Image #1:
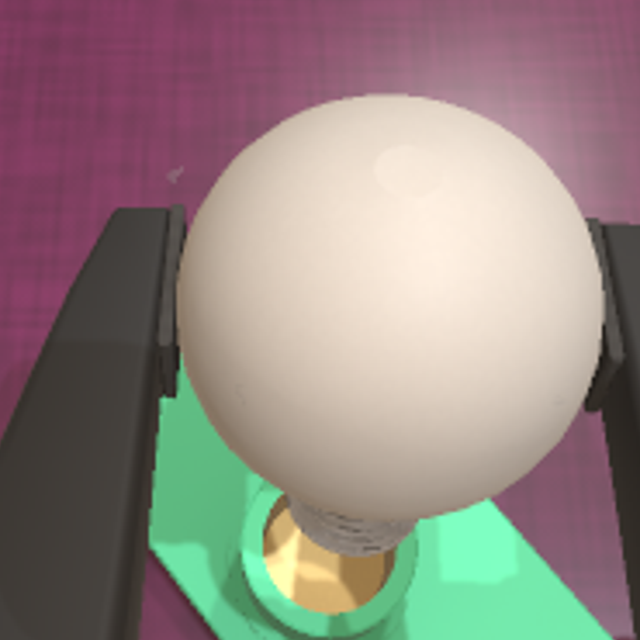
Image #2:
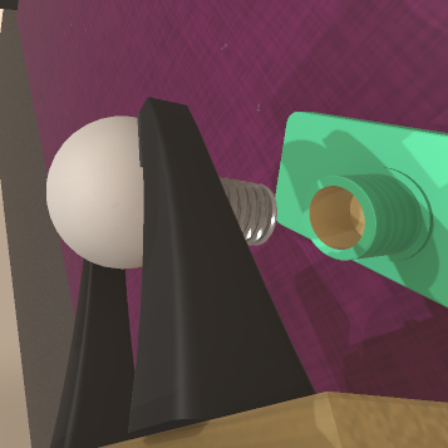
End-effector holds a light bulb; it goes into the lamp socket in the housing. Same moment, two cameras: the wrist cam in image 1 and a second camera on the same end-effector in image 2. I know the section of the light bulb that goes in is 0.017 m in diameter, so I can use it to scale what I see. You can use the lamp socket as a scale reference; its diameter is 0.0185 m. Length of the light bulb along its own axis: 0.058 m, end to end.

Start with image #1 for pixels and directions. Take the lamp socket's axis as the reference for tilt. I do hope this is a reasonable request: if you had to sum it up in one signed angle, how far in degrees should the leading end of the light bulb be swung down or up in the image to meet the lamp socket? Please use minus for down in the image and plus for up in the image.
+14°

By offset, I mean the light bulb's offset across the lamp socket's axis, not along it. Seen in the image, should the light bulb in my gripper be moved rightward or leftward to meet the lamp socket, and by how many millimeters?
Leftward, 1 mm

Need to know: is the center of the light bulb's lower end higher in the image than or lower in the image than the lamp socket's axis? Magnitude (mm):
higher, 2 mm

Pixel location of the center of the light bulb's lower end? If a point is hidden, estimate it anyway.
(354, 490)

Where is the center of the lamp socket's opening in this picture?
(329, 542)

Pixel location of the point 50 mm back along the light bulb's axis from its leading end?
(398, 232)

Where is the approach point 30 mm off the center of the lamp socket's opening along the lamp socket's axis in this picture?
(345, 503)

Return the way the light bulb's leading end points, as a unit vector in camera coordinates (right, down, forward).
[-0.01, 0.62, 0.78]

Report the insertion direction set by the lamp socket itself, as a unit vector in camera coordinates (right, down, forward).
[-0.01, 0.41, 0.91]

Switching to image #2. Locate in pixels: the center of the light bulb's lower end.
(259, 215)

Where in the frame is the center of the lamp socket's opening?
(335, 217)

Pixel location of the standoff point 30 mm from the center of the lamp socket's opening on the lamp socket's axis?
(250, 224)

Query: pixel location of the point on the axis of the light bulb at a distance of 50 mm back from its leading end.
(79, 183)

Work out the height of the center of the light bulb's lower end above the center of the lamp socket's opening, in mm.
27 mm

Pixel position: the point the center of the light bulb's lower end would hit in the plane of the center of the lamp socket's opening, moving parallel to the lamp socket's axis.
(334, 209)

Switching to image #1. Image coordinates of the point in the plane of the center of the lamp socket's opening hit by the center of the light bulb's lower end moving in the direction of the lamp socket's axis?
(338, 528)

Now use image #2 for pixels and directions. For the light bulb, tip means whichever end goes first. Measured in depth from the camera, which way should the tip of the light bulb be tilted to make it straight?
Away from the camera

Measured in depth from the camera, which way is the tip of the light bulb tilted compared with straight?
Toward the camera
